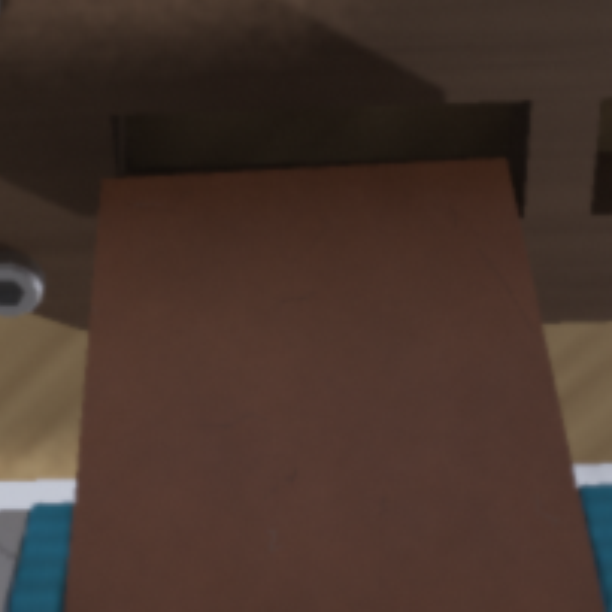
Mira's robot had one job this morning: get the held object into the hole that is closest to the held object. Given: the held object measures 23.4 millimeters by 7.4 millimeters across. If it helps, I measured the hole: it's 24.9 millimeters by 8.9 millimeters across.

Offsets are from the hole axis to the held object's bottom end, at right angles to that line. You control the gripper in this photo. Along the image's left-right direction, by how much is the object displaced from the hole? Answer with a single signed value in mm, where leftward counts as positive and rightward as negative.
+1 mm
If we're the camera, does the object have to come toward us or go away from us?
toward us
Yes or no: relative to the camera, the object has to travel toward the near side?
Yes
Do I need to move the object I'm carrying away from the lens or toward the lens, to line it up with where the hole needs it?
I need to move it toward the lens.
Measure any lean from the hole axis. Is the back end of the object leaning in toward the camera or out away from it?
away
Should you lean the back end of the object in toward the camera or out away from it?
toward
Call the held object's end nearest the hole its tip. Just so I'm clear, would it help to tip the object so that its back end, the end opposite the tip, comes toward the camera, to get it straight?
Yes
